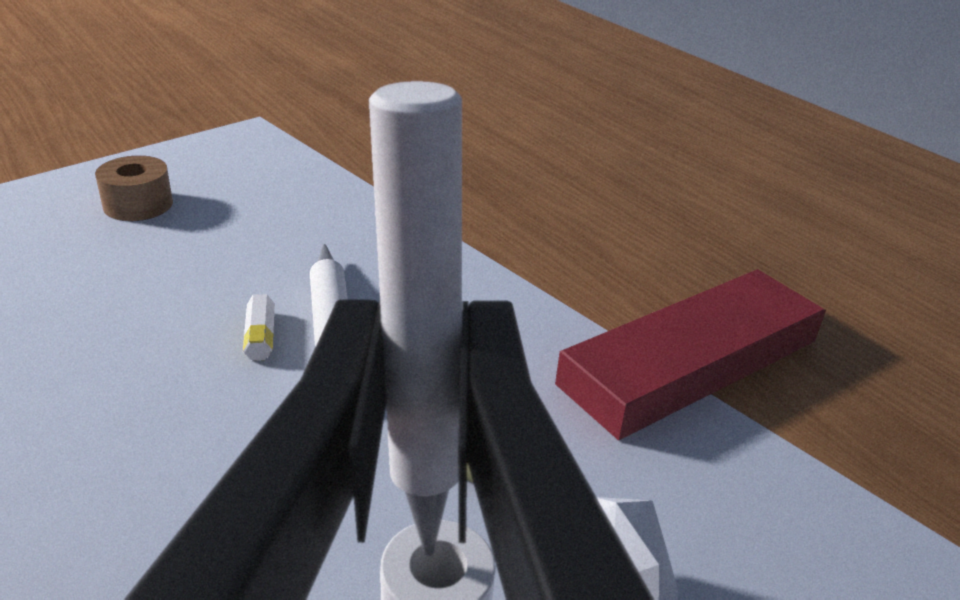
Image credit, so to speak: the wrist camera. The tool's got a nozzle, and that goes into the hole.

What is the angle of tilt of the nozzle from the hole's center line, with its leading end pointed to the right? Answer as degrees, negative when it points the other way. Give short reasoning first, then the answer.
Leading end at (428, 551)
50 mm back along its center line: (422, 344)
If it were straight, that would be at (435, 360)
The difference has a component of 13.3 px to the left
At about 5.83 px/mm, that's 13.3 / 5.83 = 2.3 mm
Its tail end leans asin(2.3 / 50) = 3° that way, so its leading end points to the right
So: 3

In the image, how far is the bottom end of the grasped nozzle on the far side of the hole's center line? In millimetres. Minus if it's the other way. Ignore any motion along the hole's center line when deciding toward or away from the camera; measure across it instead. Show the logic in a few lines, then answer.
Leading end at (428, 551), hole at (438, 563)
Gap along the axis ≈ 2.5 mm
Pushed straight in, it lands at (428, 559)
Its miss has a component of 3.9 px further from the camera
Scale that way ≈ 4.05 px/mm
Offset = 3.9 / 4.05 = 1.0 mm
So: 1.0

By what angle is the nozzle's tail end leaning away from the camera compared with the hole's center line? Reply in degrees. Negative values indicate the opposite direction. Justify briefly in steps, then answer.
If it were straight, the nozzle would be seen about 38° from end-on
It's seen about 44° from end-on
Its tail end leans 44 - 38 = 6° further from the camera, so its leading end points nearer to the camera
So: 6

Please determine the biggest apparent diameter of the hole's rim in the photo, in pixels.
58 px

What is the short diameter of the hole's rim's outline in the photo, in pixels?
48 px

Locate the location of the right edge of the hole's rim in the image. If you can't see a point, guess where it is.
(467, 564)

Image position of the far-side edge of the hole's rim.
(439, 540)

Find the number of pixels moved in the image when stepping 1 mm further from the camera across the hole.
4.1

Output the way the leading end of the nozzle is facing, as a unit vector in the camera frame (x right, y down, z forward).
[-0.01, 0.87, 0.49]

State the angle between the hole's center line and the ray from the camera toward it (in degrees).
38°
